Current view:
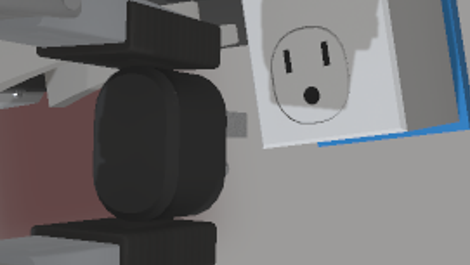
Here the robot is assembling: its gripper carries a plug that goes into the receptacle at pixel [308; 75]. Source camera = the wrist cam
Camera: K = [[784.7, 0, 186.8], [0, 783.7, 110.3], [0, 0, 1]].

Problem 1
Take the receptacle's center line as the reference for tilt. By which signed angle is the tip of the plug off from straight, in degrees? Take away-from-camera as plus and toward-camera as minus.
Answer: +9°
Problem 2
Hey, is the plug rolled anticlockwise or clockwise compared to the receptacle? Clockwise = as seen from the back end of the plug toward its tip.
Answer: Clockwise
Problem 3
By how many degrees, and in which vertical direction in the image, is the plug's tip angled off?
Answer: 6° down
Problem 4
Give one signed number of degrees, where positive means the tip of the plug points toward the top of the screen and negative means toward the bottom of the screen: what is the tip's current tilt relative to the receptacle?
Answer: -6
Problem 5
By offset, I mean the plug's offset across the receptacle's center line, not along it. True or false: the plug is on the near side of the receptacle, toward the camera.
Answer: False
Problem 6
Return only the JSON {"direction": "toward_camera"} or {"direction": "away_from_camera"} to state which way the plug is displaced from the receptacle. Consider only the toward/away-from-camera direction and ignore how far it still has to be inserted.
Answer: {"direction": "away_from_camera"}
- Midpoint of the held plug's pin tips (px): [222, 145]
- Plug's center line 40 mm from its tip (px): [130, 143]
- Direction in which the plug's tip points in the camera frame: [0.53, 0.05, 0.85]
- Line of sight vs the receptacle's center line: 32°
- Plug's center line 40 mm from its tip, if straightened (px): [110, 162]
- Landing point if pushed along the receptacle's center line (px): [296, 133]
